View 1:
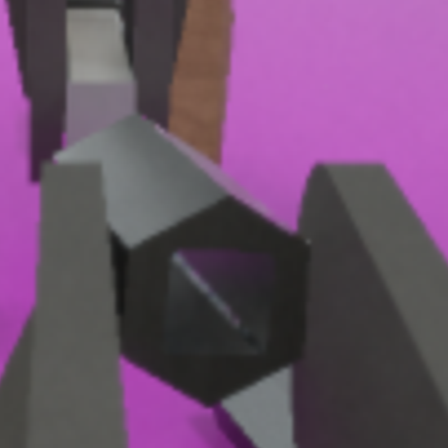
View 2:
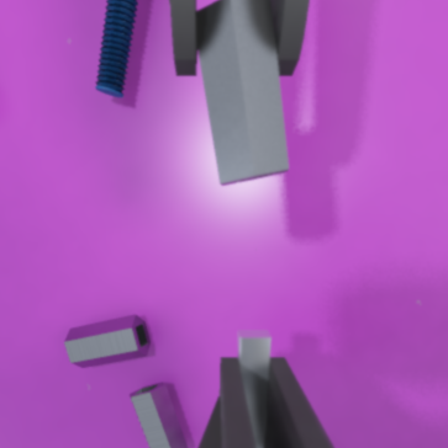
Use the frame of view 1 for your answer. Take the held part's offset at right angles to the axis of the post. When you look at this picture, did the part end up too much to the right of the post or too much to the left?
right
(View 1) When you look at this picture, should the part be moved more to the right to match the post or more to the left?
left
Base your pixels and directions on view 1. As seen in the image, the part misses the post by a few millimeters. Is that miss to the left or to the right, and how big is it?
To the right, 1.2 mm
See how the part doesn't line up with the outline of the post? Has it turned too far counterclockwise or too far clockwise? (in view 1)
clockwise
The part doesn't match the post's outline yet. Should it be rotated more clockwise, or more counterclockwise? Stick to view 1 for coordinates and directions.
It should be rotated more counterclockwise.
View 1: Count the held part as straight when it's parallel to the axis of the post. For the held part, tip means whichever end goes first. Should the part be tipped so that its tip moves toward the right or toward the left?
Its tip should move toward the right.
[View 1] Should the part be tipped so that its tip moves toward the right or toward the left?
Its tip should move toward the right.
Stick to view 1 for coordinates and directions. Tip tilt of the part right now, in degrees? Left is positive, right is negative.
+10.9°
